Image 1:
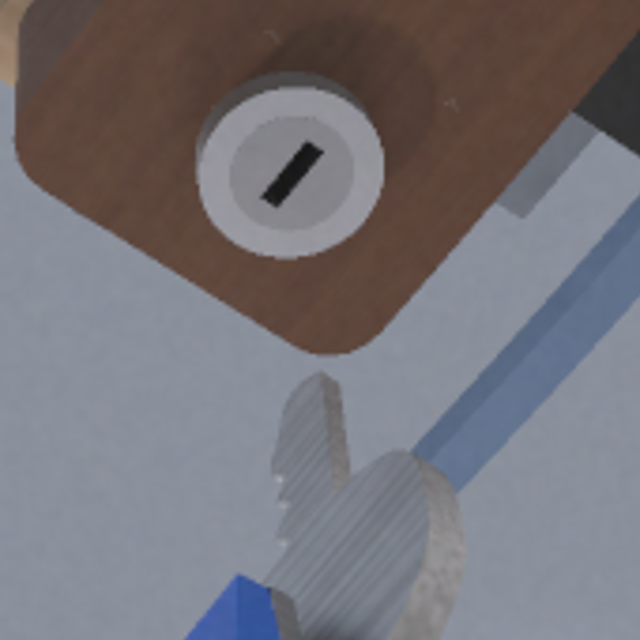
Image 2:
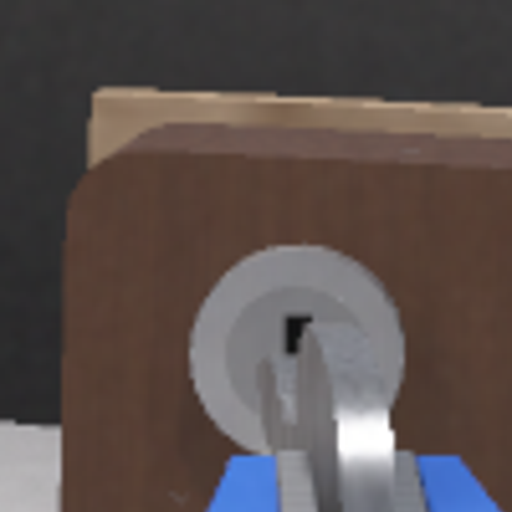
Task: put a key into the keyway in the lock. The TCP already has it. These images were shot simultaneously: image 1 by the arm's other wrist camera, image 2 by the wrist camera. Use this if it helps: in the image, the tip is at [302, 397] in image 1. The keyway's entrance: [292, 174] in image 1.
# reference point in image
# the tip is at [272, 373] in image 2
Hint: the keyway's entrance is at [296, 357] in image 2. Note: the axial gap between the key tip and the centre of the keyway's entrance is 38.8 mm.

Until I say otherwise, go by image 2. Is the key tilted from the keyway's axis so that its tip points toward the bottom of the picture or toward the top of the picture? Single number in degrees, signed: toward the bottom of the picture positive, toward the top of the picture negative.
-4
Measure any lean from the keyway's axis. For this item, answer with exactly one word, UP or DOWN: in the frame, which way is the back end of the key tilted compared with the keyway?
DOWN
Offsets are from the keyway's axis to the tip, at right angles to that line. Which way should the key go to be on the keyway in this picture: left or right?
left
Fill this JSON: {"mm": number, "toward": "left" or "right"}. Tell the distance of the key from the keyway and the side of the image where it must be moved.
{"mm": 1, "toward": "left"}
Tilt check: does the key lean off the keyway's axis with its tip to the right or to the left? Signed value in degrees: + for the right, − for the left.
-10
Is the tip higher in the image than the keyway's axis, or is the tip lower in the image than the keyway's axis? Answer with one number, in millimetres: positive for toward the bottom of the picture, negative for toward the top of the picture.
-6
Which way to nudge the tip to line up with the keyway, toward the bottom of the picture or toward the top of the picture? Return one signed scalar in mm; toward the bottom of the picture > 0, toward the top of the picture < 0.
+6
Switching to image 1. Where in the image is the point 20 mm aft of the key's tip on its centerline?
[309, 493]
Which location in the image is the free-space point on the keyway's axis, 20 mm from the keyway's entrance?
[317, 258]
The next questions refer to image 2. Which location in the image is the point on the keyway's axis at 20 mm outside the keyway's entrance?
[281, 398]
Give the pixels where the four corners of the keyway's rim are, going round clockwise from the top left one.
[285, 313], [311, 314], [307, 400], [281, 399]
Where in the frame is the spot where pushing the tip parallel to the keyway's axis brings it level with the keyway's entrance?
[304, 297]
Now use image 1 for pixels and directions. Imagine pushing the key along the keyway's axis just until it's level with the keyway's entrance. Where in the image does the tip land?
[256, 211]
